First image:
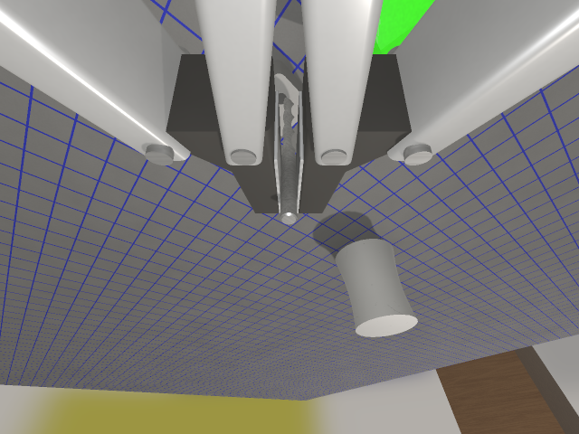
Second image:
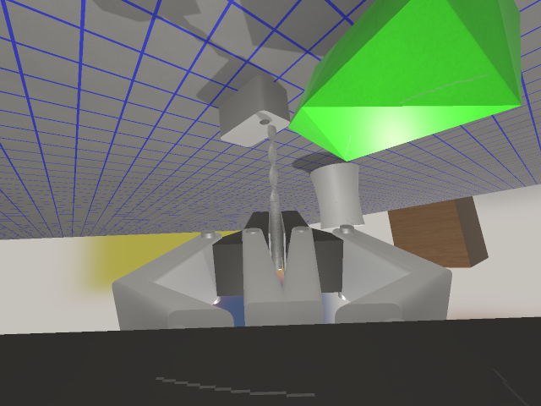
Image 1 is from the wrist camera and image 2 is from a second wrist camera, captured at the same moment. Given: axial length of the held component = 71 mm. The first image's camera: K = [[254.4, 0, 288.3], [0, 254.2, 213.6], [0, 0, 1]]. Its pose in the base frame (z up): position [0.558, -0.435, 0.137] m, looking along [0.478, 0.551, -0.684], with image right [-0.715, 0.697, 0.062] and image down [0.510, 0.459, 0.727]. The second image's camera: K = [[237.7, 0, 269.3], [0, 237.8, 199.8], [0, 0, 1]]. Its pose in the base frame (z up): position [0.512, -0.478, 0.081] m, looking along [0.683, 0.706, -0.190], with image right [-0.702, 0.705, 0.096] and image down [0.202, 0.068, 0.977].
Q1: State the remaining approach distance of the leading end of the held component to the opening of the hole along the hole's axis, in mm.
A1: 2.6 mm
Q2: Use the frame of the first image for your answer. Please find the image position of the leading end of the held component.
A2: (288, 101)
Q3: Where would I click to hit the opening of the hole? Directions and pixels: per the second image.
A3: (264, 122)
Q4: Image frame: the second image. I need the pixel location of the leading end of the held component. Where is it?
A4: (271, 126)
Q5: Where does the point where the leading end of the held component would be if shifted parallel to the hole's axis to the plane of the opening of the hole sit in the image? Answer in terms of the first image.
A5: (288, 99)
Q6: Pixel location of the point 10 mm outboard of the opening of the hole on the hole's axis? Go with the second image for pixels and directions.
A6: (266, 140)
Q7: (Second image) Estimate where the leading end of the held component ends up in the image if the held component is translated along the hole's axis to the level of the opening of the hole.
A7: (271, 121)
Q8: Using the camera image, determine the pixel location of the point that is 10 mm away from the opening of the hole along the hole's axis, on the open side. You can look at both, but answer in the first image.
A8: (282, 108)
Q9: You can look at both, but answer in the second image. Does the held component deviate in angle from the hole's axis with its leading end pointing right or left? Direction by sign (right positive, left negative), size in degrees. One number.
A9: +4
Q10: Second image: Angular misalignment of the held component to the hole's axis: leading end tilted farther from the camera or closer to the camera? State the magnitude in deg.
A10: 1° closer
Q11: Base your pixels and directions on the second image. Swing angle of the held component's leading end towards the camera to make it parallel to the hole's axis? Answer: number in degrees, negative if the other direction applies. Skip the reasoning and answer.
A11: -1
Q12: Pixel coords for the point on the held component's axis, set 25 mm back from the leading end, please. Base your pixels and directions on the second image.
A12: (273, 173)
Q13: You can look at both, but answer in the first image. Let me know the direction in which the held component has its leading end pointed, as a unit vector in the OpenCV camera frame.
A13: [0.00, -0.75, 0.67]
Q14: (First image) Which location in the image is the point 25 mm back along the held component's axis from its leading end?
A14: (288, 130)
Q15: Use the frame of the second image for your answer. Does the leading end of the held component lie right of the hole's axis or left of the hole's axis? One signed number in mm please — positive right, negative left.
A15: +3.4
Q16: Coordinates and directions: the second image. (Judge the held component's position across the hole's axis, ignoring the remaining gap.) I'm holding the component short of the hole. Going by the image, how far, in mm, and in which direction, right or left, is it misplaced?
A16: 3.4 mm, right
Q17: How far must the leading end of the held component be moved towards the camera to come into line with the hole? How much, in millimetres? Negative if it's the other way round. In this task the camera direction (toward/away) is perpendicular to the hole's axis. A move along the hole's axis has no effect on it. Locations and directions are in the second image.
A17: +0.3
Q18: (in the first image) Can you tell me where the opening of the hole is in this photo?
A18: (281, 98)
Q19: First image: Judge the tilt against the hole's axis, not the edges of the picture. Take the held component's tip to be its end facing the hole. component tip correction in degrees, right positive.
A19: -4
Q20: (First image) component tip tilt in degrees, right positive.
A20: 4
